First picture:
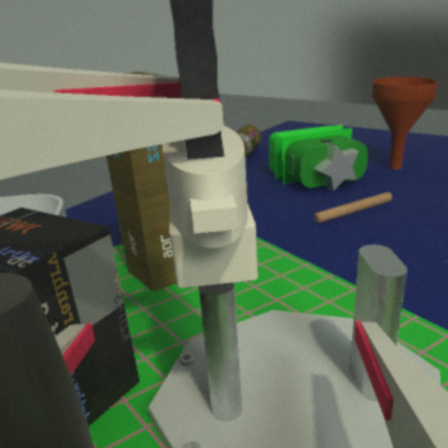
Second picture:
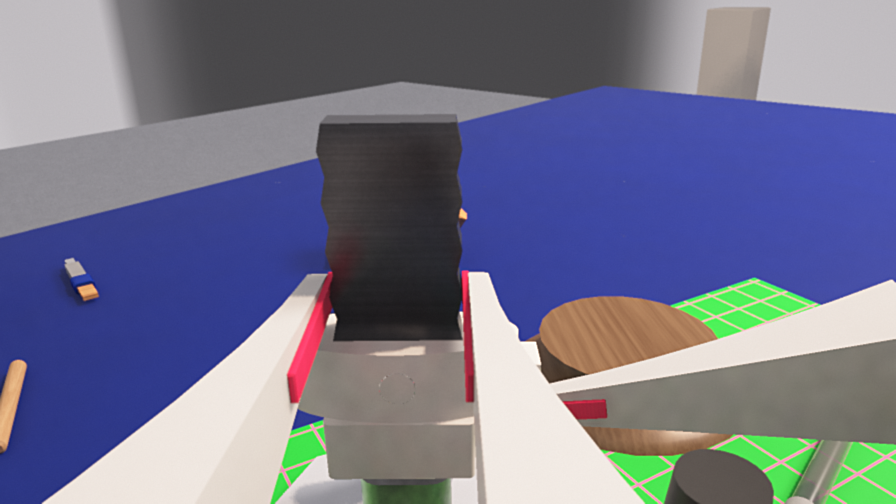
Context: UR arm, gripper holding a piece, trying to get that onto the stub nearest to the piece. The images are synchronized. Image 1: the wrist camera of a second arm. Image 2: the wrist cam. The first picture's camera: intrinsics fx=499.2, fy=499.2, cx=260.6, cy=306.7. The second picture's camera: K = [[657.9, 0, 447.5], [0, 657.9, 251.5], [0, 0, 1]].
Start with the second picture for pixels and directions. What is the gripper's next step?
It's lined up and straight, so slide it straight on.

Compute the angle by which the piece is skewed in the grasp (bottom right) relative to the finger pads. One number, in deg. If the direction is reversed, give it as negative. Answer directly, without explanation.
0

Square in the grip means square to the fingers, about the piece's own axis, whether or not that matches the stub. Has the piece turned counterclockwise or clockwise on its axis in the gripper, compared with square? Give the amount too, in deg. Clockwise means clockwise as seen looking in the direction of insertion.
0°
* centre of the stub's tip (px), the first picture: [214, 276]
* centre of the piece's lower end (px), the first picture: [213, 256]
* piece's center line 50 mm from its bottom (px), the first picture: [194, 58]
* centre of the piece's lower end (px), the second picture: [404, 448]
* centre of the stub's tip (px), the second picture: [405, 470]
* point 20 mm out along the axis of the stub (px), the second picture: [402, 398]
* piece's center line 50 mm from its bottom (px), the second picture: [395, 249]
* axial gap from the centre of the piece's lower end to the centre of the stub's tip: 6 mm
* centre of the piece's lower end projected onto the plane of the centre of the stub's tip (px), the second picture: [405, 469]
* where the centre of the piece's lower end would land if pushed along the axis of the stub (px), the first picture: [215, 276]
